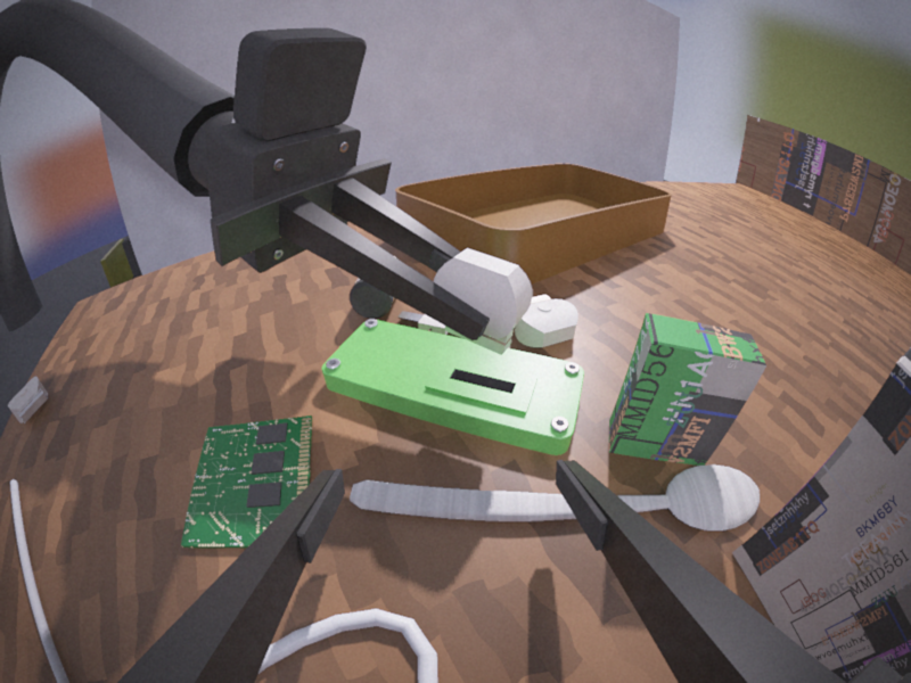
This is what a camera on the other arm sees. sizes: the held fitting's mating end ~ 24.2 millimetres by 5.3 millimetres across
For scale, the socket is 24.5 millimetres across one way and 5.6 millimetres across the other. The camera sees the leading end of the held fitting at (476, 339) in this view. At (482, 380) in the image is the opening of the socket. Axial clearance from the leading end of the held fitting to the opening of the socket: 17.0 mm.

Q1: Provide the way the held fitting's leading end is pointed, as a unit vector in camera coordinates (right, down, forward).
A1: [-0.07, 0.77, 0.64]
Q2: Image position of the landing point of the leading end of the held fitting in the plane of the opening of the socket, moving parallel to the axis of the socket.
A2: (475, 374)
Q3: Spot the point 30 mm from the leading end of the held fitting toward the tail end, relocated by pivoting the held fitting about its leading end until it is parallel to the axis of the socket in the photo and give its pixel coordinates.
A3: (477, 263)
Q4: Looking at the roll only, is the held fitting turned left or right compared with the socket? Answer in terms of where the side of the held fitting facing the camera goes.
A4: left
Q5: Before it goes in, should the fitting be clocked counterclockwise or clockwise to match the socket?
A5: counterclockwise
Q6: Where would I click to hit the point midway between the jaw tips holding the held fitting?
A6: (496, 316)
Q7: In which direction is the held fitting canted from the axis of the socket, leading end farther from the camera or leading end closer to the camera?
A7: farther
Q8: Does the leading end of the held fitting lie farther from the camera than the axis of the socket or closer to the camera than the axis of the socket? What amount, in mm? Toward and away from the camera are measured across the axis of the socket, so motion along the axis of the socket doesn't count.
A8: farther, 3.6 mm
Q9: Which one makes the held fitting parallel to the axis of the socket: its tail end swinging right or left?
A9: left
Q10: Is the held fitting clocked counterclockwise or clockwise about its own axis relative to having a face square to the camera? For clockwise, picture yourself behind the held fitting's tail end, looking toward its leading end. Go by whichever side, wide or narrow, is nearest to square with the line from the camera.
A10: clockwise
